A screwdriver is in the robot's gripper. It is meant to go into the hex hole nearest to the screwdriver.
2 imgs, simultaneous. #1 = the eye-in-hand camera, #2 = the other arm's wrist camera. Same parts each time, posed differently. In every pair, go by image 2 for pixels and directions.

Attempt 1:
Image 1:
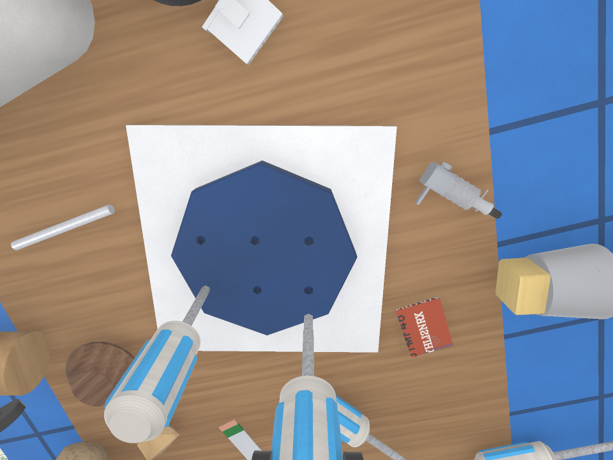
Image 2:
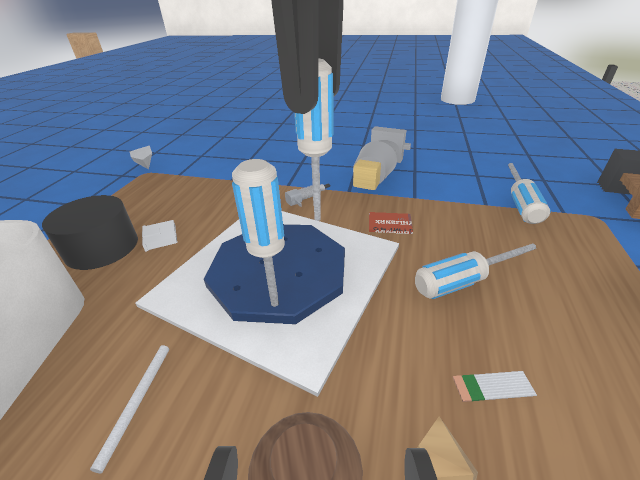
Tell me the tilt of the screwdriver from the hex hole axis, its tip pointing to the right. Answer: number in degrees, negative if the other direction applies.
0
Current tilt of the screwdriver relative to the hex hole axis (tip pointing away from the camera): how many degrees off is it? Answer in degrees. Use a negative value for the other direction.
0
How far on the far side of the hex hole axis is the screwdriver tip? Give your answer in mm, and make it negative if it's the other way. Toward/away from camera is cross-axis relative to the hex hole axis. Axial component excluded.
0.0
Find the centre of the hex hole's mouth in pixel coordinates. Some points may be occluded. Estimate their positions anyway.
(318, 249)

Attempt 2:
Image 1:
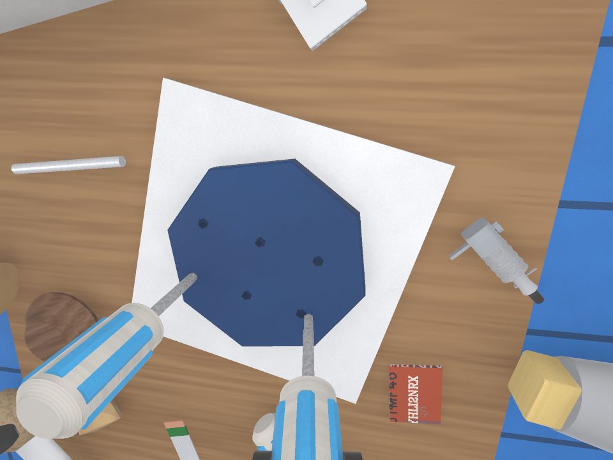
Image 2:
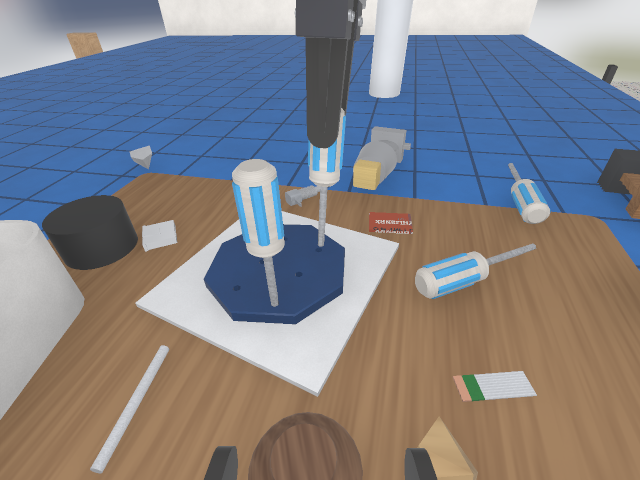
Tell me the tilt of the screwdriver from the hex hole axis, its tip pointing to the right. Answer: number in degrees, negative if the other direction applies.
-4
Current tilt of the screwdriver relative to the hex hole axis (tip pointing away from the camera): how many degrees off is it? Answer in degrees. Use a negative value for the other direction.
-8
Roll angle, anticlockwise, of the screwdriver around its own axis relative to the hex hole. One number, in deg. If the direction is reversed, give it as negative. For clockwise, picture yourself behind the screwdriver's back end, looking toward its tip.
12
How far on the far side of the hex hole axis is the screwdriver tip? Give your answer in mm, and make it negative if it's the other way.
3.2
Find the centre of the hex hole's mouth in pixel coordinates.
(318, 249)

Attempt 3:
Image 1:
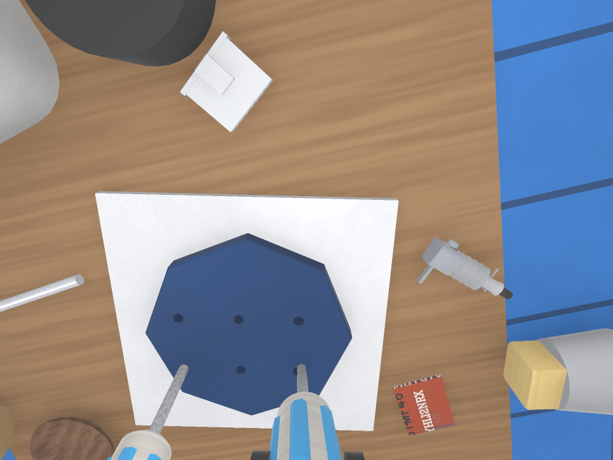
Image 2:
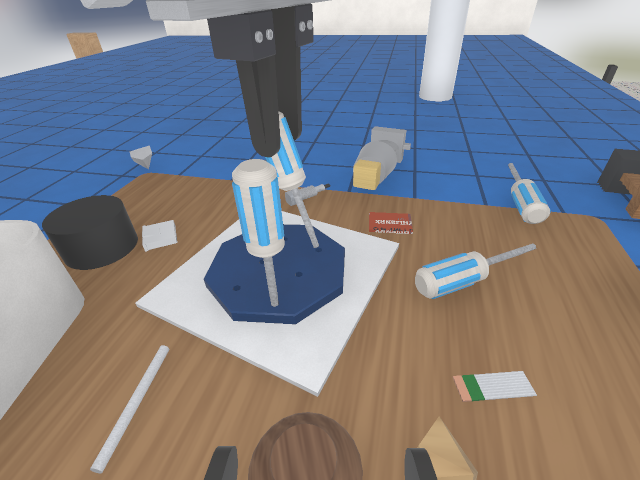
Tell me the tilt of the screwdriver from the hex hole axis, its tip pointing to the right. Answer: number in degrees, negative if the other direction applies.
17
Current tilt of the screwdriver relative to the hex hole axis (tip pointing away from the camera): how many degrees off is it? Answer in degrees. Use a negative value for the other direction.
-12
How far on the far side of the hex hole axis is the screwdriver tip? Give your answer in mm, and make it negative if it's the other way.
2.7
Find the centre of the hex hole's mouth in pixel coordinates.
(318, 249)
